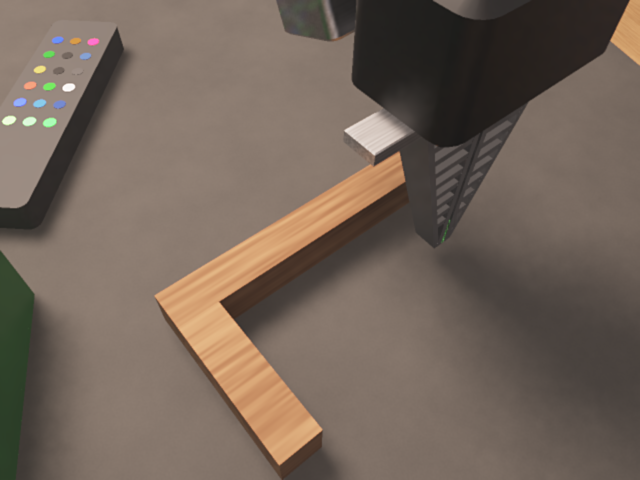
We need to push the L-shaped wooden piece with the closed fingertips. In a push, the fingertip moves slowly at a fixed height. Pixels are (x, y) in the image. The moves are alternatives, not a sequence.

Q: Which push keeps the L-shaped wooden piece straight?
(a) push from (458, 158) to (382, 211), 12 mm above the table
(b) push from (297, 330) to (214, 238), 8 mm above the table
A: (a)

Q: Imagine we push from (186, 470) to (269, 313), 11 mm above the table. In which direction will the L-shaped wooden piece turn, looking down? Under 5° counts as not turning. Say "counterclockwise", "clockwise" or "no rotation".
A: no rotation

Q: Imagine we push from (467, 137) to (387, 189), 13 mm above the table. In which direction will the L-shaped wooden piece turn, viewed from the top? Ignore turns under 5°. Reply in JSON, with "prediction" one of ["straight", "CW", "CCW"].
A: {"prediction": "straight"}

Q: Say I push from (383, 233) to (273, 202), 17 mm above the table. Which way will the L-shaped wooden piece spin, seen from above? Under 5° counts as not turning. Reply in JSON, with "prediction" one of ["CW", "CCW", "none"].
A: {"prediction": "CCW"}

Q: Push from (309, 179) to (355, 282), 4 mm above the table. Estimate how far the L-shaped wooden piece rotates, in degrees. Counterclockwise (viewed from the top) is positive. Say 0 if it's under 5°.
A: -25

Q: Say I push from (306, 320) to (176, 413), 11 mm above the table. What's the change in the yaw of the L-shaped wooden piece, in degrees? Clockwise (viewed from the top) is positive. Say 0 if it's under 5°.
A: 8
